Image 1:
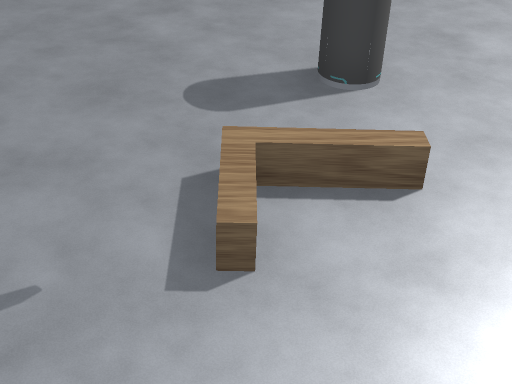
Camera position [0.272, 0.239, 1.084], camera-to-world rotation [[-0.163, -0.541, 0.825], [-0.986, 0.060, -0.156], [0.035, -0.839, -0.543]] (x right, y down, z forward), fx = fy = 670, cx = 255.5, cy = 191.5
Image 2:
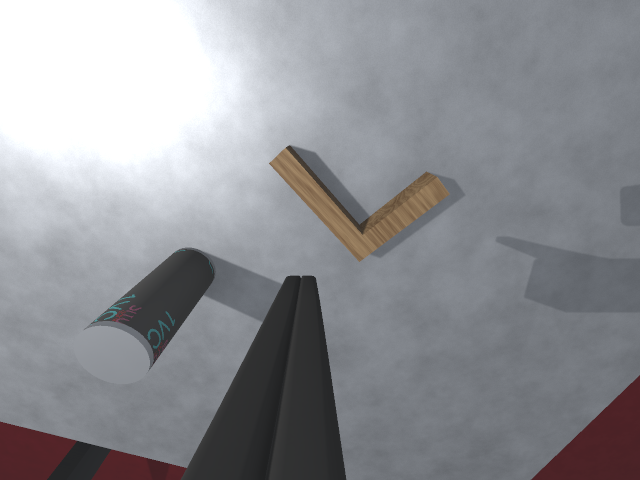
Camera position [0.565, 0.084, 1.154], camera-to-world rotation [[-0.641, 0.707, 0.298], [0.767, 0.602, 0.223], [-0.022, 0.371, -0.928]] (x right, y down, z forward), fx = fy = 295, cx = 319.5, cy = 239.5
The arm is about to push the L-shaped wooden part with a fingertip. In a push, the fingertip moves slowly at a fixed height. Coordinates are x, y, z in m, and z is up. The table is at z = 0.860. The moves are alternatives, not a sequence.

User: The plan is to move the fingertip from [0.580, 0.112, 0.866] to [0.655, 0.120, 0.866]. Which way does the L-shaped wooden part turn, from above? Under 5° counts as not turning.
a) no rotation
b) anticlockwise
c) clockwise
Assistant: b

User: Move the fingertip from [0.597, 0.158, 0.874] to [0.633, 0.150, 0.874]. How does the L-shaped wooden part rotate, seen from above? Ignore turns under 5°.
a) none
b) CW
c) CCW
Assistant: a

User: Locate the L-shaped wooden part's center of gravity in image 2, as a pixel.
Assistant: [355, 206]

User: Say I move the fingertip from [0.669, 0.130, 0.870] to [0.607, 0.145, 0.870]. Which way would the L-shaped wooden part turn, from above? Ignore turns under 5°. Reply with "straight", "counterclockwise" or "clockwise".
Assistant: clockwise

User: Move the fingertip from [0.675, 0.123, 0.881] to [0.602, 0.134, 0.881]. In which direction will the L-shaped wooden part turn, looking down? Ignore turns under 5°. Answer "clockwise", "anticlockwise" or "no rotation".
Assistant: clockwise

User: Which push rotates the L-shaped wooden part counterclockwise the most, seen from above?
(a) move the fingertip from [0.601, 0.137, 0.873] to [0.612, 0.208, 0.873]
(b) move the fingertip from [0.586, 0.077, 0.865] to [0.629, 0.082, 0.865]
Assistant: (b)
